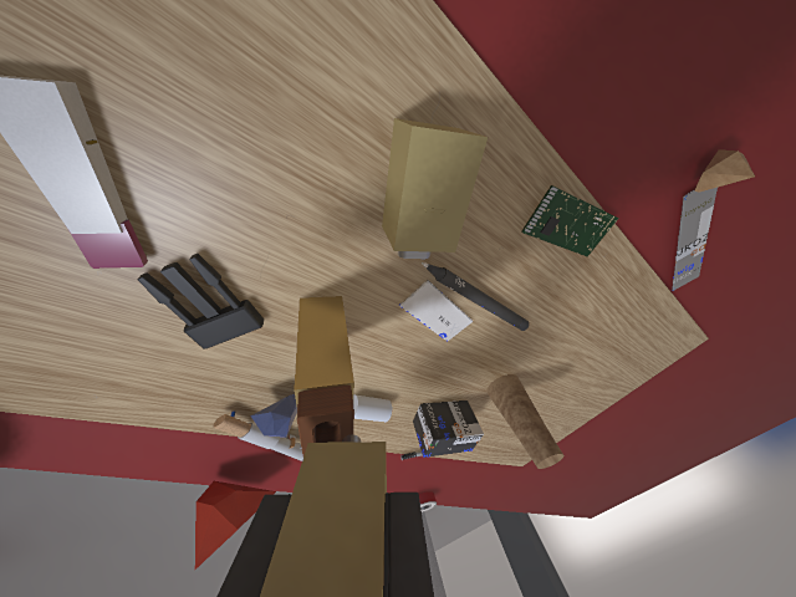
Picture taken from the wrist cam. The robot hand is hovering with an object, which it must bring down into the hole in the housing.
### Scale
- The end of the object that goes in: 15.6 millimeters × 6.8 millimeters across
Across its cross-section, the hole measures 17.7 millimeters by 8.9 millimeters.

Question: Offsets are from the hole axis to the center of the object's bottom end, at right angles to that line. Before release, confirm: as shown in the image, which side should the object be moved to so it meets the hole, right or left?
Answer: Left
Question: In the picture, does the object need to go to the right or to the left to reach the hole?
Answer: It needs to go to the left.
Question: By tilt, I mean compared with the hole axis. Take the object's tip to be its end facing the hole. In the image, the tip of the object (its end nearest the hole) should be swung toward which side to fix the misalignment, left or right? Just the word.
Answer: left
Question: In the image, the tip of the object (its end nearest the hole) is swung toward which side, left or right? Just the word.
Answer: right
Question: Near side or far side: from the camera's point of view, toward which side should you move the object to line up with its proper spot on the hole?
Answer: Near side
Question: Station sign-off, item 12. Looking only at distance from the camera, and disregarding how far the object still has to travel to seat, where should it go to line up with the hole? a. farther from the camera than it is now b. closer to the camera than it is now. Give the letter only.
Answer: b
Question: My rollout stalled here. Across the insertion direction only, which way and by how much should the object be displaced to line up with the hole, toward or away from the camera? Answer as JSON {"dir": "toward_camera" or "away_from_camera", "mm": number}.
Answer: {"dir": "toward_camera", "mm": 3.5}
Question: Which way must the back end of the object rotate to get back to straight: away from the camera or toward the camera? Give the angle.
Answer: Away from the camera, 13.4°
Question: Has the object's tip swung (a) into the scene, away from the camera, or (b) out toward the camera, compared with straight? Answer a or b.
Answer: a
